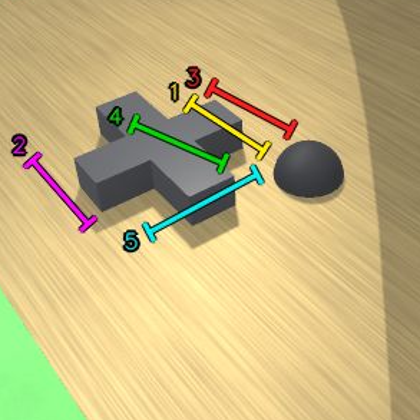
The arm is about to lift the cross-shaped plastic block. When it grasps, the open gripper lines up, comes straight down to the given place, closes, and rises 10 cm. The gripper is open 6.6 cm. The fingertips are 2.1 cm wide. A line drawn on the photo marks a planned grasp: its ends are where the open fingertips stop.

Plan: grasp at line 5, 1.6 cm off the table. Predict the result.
It's held firmly, and lifts cleanly.
